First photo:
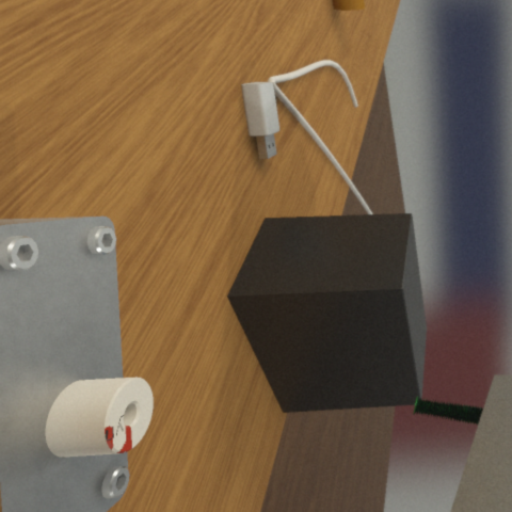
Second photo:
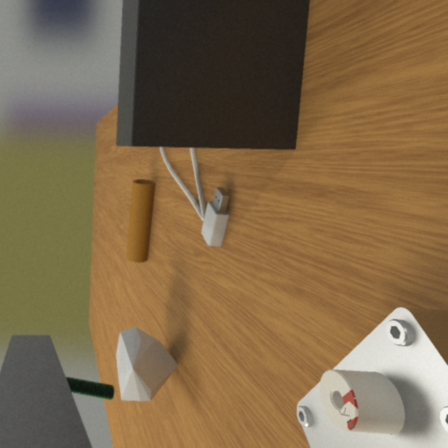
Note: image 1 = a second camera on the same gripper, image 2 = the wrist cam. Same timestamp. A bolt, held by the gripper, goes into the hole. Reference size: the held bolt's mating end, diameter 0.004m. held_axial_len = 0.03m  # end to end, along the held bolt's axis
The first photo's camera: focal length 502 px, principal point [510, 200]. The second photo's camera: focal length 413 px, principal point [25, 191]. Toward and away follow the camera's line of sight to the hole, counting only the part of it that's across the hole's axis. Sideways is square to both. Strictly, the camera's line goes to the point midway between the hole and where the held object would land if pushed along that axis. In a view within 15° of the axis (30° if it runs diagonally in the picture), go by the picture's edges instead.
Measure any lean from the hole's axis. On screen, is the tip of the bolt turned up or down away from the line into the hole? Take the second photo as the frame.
down
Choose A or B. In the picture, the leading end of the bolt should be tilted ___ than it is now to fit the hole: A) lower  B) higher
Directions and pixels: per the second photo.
B
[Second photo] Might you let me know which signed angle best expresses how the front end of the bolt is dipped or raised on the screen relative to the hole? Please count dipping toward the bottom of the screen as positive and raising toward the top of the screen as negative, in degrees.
+6°
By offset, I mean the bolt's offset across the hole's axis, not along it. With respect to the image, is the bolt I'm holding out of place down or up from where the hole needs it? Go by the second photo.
down
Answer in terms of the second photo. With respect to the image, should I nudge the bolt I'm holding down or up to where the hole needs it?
up
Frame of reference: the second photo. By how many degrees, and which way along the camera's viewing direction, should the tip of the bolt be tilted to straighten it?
12° toward the camera
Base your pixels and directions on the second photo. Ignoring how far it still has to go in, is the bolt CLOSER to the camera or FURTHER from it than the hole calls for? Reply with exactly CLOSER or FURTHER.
CLOSER
